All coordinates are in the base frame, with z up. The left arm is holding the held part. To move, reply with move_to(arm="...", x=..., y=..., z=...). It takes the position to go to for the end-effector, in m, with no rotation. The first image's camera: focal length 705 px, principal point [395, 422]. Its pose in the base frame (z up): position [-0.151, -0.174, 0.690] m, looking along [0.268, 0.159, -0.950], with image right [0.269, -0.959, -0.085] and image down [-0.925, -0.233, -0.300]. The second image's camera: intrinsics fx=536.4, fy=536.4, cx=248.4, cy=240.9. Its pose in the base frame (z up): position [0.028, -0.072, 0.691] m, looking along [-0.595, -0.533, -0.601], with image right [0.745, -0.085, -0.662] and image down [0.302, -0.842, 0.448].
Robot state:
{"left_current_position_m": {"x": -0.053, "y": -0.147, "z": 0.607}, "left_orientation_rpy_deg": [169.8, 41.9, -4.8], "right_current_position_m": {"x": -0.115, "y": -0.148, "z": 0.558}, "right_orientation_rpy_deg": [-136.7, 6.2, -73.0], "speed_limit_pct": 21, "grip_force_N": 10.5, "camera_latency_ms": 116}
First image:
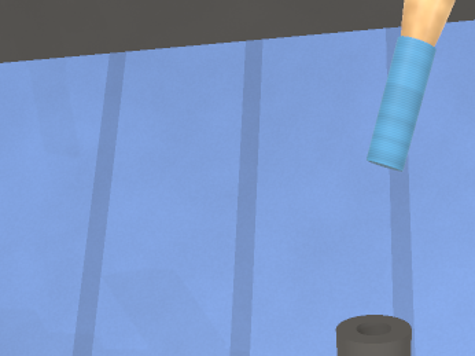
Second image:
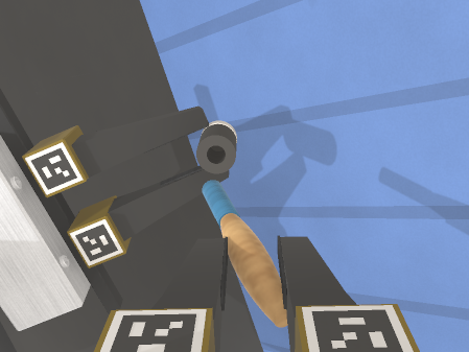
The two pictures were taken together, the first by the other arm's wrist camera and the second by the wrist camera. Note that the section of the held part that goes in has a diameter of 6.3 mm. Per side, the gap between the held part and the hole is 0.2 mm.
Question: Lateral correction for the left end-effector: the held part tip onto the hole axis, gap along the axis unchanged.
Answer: move_to(arm="left", x=-0.053, y=-0.145, z=0.607)

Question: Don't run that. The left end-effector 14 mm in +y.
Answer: move_to(arm="left", x=-0.053, y=-0.133, z=0.607)
